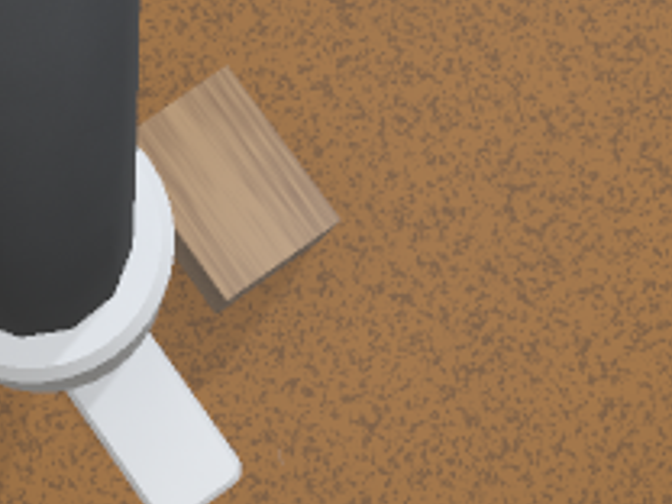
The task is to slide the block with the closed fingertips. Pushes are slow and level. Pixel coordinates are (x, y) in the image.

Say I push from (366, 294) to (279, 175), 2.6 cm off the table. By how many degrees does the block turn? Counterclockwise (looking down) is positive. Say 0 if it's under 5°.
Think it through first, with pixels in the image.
In the image, it goes mostly up.
The center of mass is at (221, 194).
The push's line passes right of the center of mass.
Pushing up, right of the center of mass, turns it counterclockwise.
Answer: 39
